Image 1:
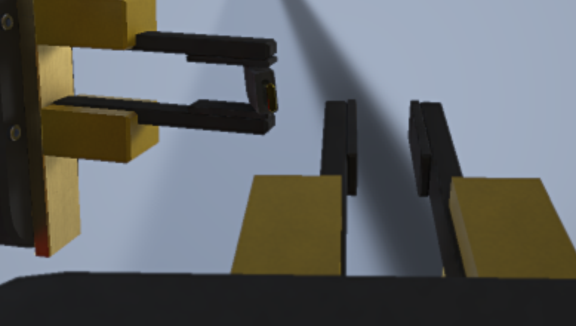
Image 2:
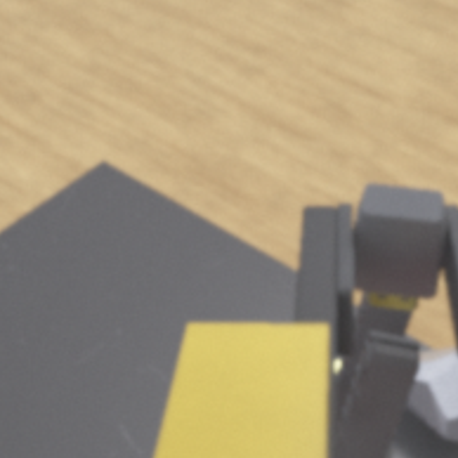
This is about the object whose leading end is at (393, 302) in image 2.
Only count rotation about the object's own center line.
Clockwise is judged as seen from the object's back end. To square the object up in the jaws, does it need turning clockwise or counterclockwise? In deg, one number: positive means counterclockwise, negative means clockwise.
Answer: 7.4
